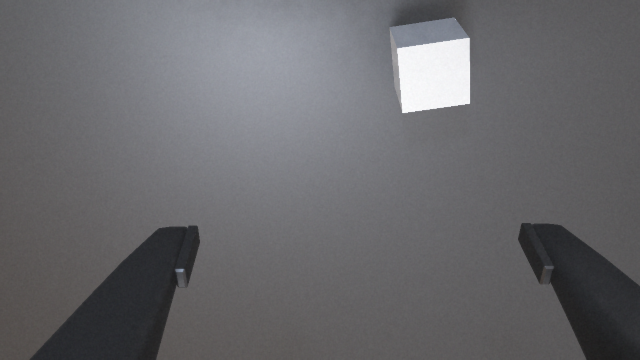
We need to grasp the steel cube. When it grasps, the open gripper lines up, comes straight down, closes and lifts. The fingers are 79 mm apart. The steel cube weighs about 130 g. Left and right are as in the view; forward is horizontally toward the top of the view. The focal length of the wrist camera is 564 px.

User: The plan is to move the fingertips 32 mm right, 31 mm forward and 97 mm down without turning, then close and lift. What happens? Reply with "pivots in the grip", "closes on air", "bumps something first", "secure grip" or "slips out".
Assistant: closes on air

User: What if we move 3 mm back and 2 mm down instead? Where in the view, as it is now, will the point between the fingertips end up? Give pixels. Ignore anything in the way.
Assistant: (358, 237)

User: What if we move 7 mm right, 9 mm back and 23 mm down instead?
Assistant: (376, 206)

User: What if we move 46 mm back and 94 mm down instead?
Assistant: (341, 186)
